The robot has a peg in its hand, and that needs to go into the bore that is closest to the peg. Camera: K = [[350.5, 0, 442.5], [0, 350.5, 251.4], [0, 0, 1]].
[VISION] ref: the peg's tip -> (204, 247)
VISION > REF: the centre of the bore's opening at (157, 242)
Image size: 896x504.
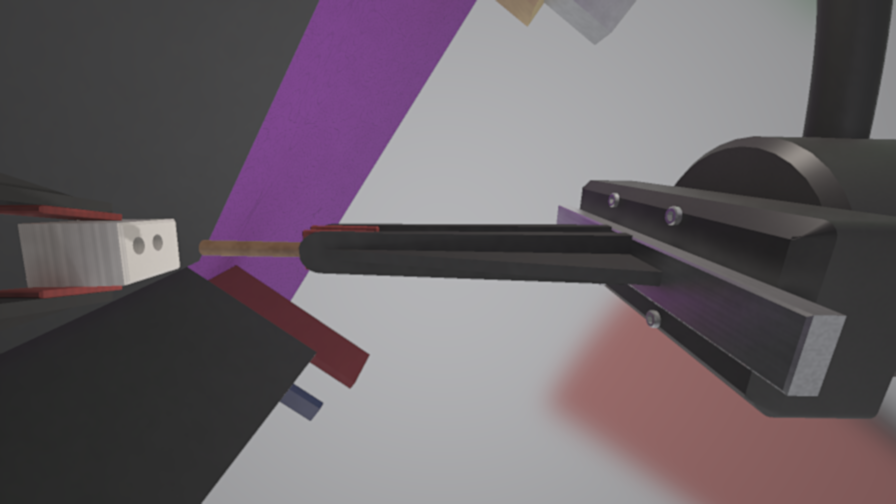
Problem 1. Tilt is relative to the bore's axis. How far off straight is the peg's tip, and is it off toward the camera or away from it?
10°, away from the camera
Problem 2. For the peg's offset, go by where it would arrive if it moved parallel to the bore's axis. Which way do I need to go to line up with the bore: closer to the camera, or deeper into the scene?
Deeper into the scene.
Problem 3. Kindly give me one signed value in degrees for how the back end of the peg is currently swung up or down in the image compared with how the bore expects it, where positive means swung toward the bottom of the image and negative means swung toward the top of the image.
+2°
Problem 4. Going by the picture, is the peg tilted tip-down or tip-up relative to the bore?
tip-up
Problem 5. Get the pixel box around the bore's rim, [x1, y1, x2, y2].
[152, 234, 162, 250]
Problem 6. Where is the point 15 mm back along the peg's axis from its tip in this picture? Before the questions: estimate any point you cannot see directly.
(250, 248)
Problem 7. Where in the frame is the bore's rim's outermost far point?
(162, 242)
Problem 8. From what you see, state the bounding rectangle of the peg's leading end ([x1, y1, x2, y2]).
[198, 240, 209, 255]
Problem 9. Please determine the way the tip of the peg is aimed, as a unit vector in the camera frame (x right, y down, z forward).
[-1.00, -0.02, -0.01]
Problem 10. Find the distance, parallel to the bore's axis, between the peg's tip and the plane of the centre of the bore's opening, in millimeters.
15 mm
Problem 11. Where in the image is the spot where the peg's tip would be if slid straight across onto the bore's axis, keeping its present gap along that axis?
(207, 241)
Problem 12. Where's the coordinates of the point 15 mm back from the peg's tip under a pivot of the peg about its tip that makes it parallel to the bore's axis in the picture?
(253, 246)
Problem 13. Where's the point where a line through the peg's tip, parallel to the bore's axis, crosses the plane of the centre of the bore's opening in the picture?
(153, 248)
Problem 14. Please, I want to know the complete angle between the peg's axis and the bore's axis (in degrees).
10°
